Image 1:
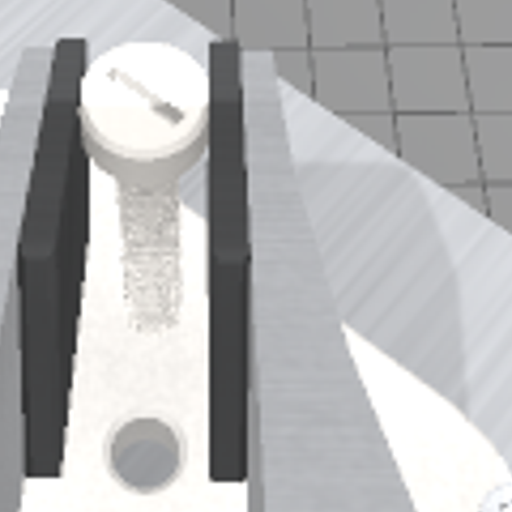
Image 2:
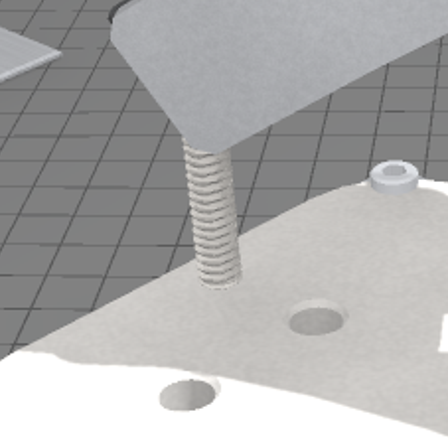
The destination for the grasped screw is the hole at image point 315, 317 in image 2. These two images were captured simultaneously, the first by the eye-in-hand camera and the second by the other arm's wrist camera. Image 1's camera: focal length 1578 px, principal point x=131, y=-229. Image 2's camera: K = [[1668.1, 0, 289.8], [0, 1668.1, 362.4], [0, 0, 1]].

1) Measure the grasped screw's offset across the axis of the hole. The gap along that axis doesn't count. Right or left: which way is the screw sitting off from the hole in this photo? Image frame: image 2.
left
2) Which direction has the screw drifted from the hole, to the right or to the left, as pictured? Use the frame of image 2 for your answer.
It has drifted to the left.
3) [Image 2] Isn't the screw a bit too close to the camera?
No
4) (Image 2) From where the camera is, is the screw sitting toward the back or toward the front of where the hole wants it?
back
